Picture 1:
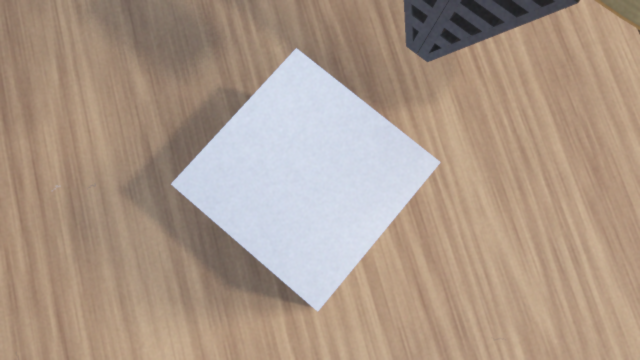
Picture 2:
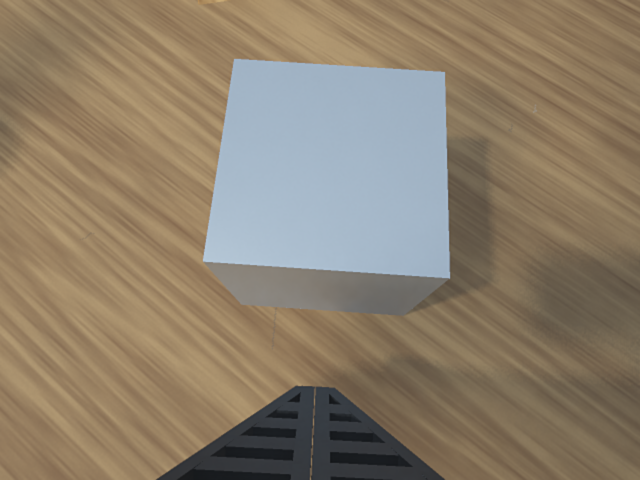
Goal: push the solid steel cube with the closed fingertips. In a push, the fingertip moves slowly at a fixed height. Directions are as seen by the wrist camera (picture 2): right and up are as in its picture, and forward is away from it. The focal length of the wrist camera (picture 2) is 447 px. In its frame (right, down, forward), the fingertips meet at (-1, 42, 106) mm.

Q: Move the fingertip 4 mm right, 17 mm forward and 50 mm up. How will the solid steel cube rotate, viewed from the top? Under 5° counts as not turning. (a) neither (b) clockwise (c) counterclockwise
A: a

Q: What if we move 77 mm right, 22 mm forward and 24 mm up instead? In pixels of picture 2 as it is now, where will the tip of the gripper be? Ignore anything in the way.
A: (583, 304)

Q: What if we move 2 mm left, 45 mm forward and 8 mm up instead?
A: (309, 339)

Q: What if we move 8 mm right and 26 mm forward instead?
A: (341, 382)

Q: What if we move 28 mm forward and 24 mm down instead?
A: (315, 461)

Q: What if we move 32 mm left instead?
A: (178, 417)
